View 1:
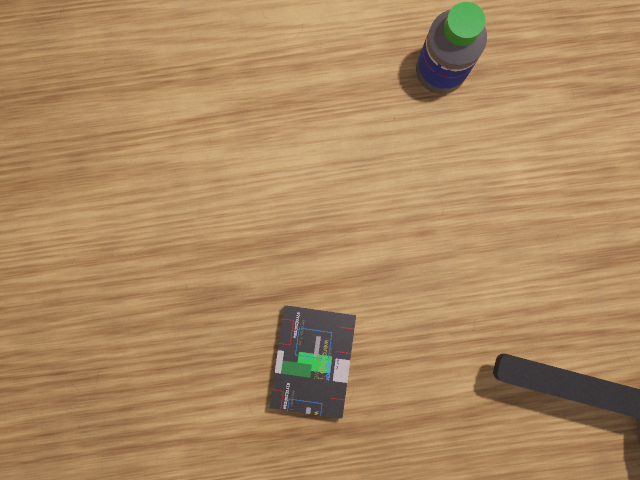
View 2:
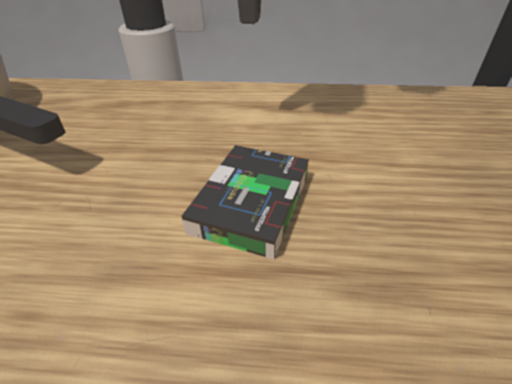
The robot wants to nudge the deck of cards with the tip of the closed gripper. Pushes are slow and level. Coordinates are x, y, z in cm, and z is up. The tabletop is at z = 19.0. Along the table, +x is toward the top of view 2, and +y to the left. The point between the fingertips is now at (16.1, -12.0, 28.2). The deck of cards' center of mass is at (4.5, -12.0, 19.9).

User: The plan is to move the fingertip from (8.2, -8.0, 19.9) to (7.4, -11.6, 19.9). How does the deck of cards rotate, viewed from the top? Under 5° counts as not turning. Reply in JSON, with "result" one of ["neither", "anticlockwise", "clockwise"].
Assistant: {"result": "clockwise"}
